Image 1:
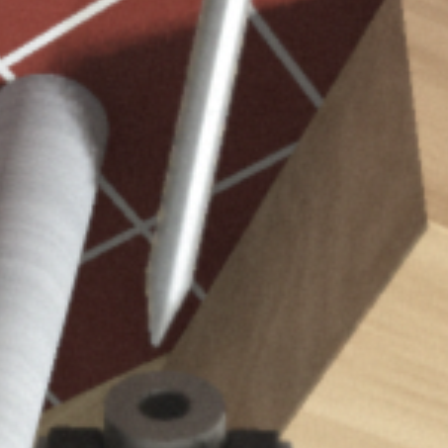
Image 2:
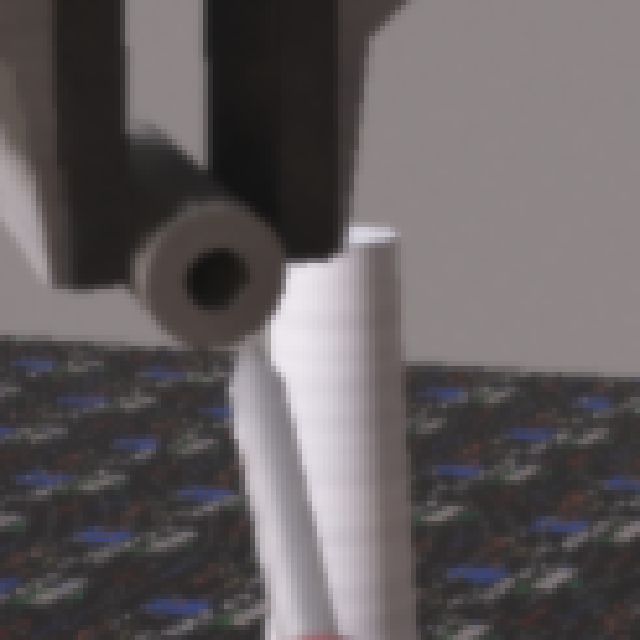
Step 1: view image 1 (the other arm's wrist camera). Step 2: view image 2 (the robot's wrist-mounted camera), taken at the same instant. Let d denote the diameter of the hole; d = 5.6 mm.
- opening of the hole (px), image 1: x=164, y=404
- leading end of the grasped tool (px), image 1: x=154, y=344
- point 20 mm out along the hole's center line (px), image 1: x=165, y=232
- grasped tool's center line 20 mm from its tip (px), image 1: x=194, y=155
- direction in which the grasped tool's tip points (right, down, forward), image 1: [-0.19, 0.96, 0.21]
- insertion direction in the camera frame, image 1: [0.00, 0.88, 0.47]
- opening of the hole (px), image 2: x=217, y=279
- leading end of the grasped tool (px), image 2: x=248, y=339
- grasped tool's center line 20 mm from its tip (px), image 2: x=277, y=488
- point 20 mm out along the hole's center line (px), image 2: x=293, y=356
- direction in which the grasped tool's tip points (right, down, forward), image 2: [-0.18, -0.62, 0.76]
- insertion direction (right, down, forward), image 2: [-0.38, -0.36, 0.85]
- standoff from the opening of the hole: 5 mm
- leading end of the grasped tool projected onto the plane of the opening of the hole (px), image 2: x=230, y=321
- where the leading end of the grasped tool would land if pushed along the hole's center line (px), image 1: x=154, y=383

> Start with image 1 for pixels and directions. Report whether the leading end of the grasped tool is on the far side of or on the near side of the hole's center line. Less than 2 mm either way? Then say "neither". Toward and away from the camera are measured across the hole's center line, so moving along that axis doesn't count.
far side

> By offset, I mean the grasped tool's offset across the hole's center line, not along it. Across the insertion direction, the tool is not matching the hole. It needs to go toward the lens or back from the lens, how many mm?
Toward the lens, 4 mm.

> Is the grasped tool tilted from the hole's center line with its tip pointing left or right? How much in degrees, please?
11° left

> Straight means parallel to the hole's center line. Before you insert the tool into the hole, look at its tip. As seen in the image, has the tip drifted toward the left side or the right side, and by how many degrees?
The left side, 11 degrees

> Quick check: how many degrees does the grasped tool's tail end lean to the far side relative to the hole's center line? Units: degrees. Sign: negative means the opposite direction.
16

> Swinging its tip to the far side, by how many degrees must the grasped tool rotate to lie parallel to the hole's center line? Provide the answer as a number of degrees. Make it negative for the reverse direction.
16
